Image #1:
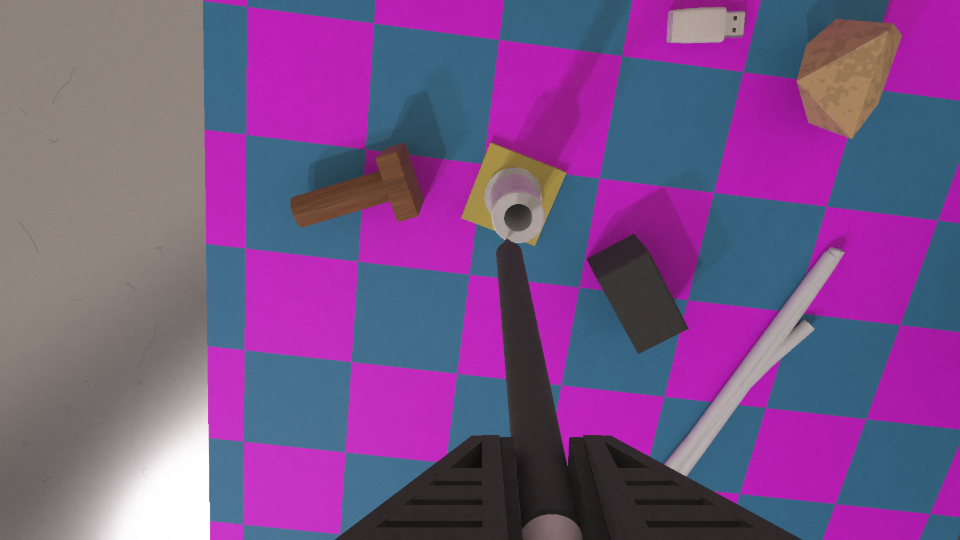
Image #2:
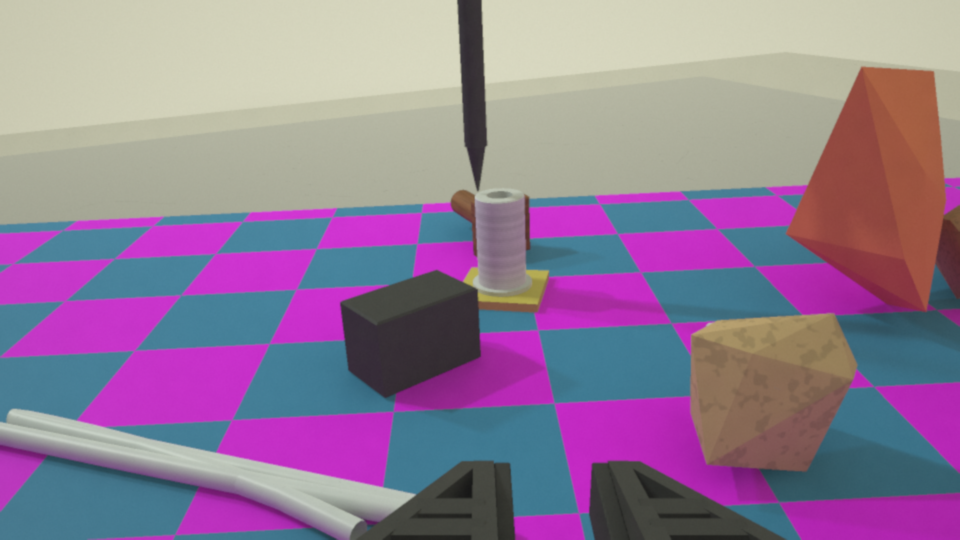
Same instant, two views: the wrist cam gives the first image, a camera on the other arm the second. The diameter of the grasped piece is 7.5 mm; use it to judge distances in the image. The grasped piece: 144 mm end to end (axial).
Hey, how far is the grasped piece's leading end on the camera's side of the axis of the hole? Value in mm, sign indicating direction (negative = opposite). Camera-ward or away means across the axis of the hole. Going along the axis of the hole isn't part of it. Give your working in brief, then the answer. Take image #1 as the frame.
Image #1: leading end at (507, 239), hole at (518, 217)
Image #2: leading end at (477, 191), hole at (499, 194)
Let g be the gap along the axis, d the offset away from image #1's camera, and s the offset to the right in image #1
s ≈ -4.7 mm
In image #1 it looks 5.7 mm out along the axis: 0.25 g + 0.97 d + 0.05 s = 5.7
In image #2 it looks 1.5 mm out along the axis: 0.96 g - 0.1 d - 0.27 s = 1.5
Solving: g = 0.9 mm, d = 5.9 mm
Answer: -5.9
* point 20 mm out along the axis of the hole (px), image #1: (522, 235)
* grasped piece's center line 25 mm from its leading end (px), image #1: (510, 264)
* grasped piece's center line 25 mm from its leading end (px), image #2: (474, 116)
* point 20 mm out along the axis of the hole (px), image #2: (497, 135)
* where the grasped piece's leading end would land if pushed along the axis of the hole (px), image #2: (478, 193)
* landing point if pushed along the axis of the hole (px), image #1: (506, 238)
